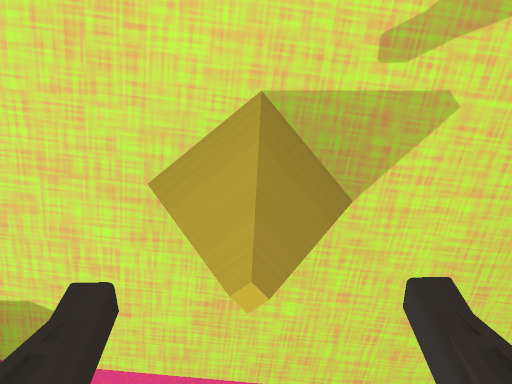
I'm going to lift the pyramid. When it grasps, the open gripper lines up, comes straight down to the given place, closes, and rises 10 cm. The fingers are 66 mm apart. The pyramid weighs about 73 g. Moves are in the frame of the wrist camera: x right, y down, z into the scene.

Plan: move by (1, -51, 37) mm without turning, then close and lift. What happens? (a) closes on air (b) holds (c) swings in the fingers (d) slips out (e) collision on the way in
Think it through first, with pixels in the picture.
Open fingertips: (158, 106) and (369, 102)
Their height above the table: 22 mm
Way in: clear.
Between the pads: nothing. They close 10 mm to the side of it.
Answer: a

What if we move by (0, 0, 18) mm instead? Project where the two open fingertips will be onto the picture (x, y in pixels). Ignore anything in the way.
(137, 282) and (382, 278)

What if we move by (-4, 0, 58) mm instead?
(154, 260) and (339, 257)

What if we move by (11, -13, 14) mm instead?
(173, 235) and (427, 231)
